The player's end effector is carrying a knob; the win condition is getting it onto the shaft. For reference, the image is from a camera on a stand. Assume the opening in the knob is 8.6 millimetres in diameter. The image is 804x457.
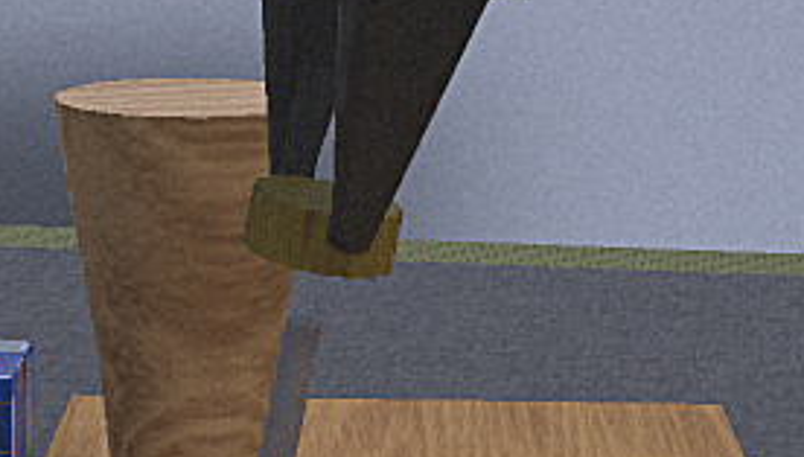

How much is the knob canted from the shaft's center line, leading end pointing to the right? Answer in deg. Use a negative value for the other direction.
0

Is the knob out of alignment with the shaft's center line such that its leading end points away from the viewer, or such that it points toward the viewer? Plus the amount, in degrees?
0°

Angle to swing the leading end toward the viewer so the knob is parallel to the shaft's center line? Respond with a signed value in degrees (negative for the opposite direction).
0

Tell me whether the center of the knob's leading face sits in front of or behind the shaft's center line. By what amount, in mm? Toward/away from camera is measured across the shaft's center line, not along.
Hard to tell from this view: somewhere between 9 mm in front and 2 mm behind. A closer look or another angle would help.
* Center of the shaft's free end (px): (304, 321)
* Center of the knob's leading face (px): (316, 255)
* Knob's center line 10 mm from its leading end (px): (325, 212)
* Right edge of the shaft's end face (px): (322, 324)
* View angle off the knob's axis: 76°
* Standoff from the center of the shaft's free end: 15 mm
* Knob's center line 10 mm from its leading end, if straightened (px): (325, 212)
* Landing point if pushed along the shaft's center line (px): (304, 320)
